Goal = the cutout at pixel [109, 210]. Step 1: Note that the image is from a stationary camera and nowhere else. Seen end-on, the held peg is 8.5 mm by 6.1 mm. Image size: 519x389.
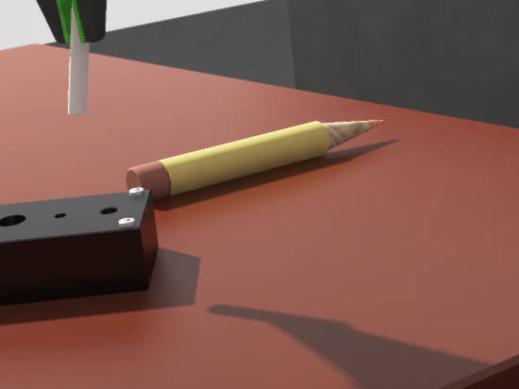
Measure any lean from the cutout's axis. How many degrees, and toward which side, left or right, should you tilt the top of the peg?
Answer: 9 degrees, left
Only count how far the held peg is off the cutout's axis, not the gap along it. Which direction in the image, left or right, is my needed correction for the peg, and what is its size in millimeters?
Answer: Right, 7.4 mm
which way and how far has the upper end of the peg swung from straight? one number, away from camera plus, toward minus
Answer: +13°
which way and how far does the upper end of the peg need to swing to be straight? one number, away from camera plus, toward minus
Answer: -13°
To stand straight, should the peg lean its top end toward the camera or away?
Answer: toward
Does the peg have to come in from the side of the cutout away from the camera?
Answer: Yes
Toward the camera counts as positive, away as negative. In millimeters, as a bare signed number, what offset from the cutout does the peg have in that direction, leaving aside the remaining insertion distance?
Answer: -2.4
